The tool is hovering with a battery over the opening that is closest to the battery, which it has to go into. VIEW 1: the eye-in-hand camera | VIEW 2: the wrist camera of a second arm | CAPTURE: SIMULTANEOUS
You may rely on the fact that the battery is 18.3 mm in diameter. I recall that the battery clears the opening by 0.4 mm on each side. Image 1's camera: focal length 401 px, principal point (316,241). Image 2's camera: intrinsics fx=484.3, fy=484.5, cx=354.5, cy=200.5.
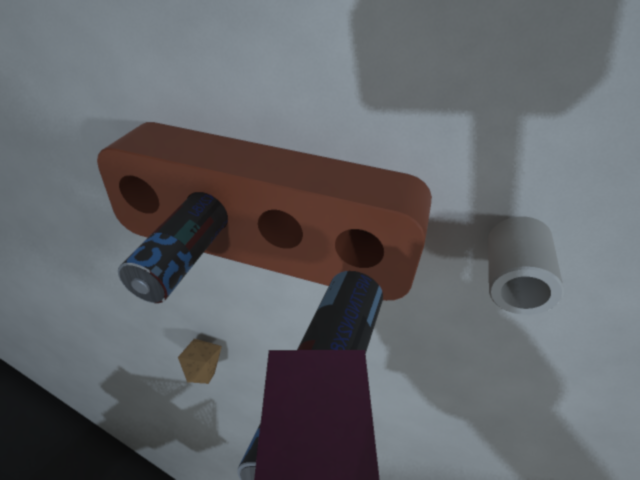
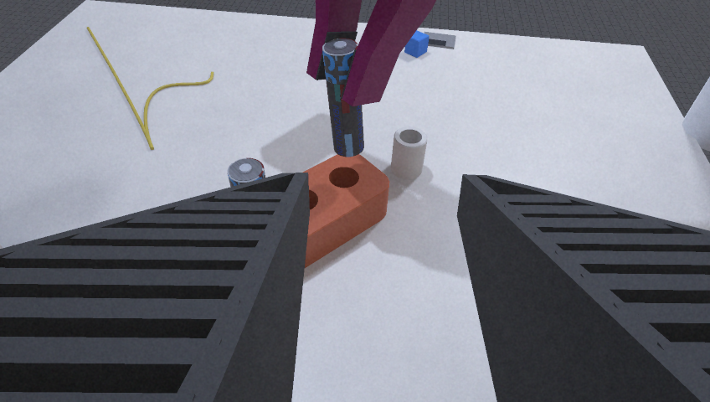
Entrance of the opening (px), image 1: (359,249)
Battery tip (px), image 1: (356,291)
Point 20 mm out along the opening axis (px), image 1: (346,286)
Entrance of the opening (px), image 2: (343,177)
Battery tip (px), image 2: (349,147)
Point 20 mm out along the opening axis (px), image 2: (344,152)
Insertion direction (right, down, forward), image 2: [-0.02, 0.69, 0.72]
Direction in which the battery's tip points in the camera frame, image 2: [0.06, 0.71, 0.70]
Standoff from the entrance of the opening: 21.7 mm
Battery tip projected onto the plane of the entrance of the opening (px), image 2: (348,174)
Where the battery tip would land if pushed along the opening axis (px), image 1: (369,251)
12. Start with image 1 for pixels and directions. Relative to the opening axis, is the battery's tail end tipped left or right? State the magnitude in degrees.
Left, 3°
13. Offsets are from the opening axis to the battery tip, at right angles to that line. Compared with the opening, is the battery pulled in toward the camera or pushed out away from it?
Pulled in
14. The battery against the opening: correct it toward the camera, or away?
away
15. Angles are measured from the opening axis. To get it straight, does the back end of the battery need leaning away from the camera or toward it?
Away from the camera
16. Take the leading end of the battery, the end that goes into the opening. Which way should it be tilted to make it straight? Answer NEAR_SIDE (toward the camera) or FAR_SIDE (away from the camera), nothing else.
NEAR_SIDE
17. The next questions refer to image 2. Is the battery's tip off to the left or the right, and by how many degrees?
The right, 5°
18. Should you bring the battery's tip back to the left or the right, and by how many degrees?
The left, 5°
